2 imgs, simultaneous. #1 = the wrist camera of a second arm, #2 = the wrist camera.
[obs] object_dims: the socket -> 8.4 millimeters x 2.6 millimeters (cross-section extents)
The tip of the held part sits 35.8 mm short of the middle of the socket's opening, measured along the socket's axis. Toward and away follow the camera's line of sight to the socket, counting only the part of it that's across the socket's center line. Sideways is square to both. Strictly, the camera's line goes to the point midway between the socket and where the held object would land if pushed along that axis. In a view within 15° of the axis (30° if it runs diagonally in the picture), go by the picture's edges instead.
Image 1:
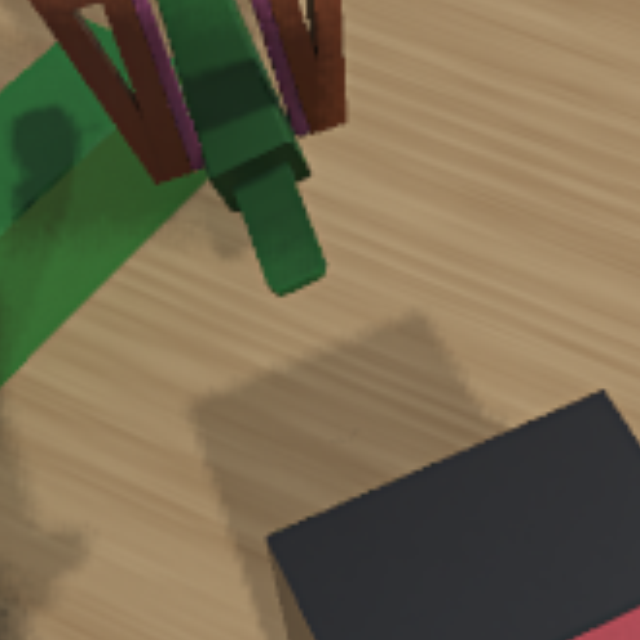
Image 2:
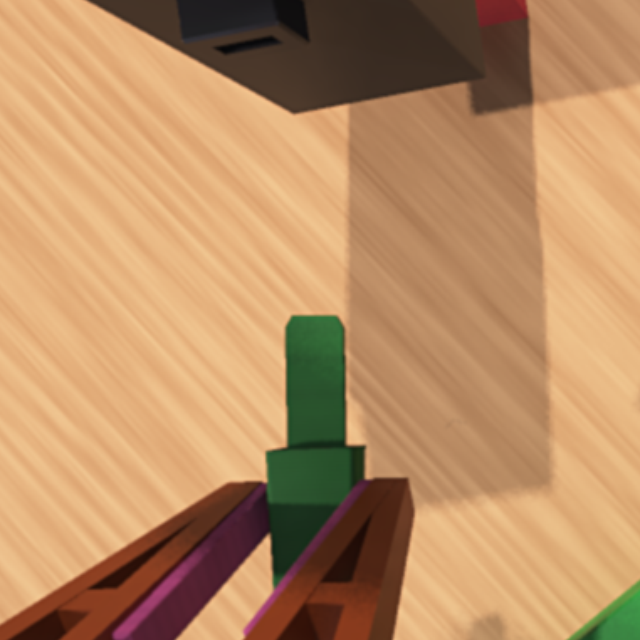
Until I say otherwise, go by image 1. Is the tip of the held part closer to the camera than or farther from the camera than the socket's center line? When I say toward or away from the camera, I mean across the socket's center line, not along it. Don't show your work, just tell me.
Farther
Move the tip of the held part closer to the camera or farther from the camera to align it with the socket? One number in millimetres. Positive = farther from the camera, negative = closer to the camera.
-6
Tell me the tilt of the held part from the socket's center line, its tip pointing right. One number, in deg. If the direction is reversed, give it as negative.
-7
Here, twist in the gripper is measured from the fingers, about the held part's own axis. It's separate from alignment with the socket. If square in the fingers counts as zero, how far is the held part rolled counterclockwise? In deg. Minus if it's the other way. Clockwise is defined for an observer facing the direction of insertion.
-12
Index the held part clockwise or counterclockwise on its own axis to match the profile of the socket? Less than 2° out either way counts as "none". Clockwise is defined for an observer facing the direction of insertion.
Counterclockwise
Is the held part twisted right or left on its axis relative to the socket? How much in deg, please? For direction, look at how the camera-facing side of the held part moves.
Left, 17°
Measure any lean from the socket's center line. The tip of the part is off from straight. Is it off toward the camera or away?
toward
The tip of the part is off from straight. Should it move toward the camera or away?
away
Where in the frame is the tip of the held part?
[301, 285]
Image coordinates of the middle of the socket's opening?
[430, 482]
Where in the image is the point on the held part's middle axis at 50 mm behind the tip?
[201, 15]
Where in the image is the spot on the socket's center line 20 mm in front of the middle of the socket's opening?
[353, 347]
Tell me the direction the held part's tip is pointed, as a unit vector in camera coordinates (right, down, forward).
[0.37, 0.71, -0.60]
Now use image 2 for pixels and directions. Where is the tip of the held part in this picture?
[315, 315]
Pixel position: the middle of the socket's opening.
[248, 45]
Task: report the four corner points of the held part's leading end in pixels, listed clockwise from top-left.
[291, 315], [335, 315], [338, 315], [294, 316]
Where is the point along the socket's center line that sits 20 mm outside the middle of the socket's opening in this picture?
[268, 193]
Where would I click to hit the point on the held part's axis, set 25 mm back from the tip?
[318, 495]
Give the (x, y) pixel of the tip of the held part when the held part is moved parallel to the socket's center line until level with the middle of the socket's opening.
[280, 63]
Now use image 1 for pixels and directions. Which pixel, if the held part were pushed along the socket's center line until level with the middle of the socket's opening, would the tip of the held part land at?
[431, 515]
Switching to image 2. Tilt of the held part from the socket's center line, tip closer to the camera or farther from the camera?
Closer
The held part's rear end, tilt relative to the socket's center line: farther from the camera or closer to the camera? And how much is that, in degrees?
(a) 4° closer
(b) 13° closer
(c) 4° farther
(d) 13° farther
c
